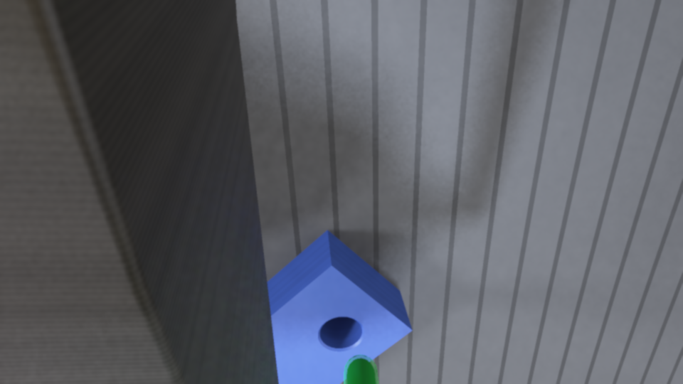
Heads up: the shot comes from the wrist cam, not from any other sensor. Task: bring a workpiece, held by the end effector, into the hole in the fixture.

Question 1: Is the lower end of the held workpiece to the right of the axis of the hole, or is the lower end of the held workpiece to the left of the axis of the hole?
right
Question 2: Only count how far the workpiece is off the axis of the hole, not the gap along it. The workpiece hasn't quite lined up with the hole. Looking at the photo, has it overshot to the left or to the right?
It has overshot to the right.
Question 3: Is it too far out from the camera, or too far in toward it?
Too far in toward the camera, 1 mm.
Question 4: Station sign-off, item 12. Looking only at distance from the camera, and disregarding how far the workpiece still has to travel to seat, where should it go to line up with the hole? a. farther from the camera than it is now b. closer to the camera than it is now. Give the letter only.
a
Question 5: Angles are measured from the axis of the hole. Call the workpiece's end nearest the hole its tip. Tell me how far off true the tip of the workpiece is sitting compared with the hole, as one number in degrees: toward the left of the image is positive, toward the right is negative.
-5.1°
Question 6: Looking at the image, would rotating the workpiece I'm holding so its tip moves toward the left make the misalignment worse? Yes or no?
No
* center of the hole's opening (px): [341, 334]
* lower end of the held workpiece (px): [360, 359]
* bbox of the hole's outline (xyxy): [320, 318, 362, 350]
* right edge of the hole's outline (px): [362, 331]
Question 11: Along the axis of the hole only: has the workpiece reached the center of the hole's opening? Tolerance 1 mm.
no
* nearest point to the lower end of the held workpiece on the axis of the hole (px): [344, 365]
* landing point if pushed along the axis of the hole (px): [355, 328]
